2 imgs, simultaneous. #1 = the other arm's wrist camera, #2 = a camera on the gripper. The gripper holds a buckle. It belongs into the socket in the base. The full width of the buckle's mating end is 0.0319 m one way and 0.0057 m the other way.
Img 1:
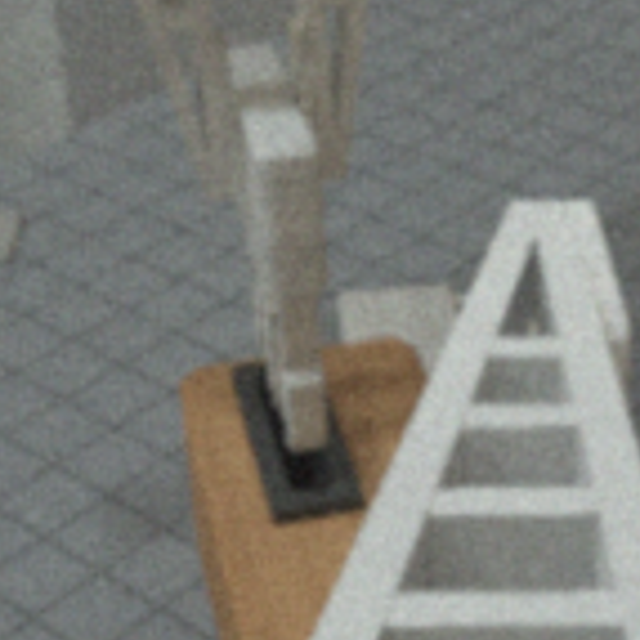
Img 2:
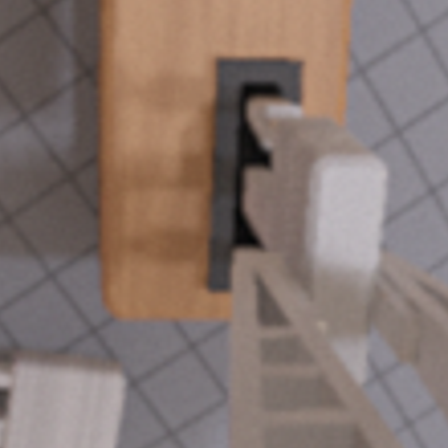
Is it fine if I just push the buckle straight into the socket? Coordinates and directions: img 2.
Yes. It's lined up and straight, so push it straight in.
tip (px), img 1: (291, 394)
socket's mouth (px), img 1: (293, 427)
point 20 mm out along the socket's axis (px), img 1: (285, 320)
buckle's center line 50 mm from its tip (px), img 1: (266, 103)
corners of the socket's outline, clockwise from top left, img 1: (253, 373), (296, 366), (338, 486), (290, 494)
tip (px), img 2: (262, 188)
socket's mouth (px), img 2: (256, 180)
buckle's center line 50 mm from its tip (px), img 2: (335, 306)
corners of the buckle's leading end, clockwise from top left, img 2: (249, 99), (285, 100), (274, 273), (239, 273)
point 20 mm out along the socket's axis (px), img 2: (277, 216)
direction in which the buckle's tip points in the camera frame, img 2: [0.02, -0.36, 0.93]
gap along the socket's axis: 6.6 mm
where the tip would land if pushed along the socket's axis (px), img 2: (255, 177)
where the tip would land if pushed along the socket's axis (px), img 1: (294, 429)
